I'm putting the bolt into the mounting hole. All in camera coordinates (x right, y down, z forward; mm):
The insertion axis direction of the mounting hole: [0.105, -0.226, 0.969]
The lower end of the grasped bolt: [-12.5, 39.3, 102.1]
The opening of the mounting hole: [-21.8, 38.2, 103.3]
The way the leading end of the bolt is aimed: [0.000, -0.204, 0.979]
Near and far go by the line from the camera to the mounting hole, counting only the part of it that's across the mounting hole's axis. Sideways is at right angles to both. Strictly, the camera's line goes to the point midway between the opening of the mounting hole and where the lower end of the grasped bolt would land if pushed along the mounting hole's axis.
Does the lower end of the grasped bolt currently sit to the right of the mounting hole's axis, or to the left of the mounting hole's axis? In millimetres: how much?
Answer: Right, 8.9 mm

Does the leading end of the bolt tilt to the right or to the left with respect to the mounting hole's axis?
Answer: Left

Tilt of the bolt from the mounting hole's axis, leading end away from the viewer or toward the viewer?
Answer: Away
